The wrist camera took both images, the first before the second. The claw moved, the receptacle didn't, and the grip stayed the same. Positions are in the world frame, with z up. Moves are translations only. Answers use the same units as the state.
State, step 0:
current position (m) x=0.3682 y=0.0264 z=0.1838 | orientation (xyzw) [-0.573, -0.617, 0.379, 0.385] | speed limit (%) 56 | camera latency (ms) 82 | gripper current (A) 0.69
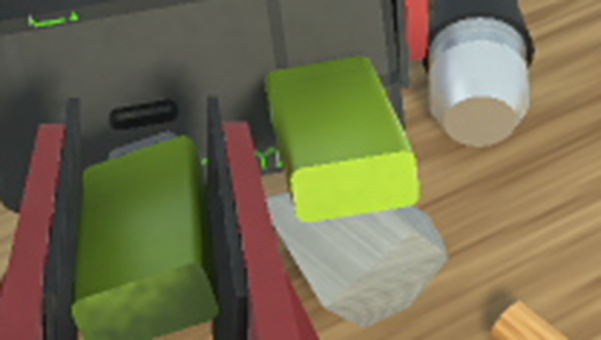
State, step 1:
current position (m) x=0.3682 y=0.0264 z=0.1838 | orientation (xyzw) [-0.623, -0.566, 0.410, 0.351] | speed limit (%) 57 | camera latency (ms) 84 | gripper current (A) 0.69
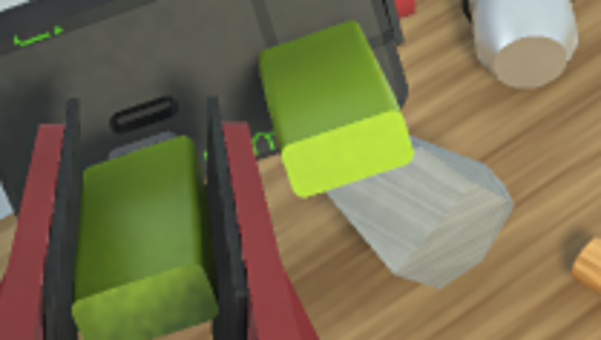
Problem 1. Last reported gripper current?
0.69 A

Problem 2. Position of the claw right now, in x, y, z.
x=0.3682 y=0.0264 z=0.1838
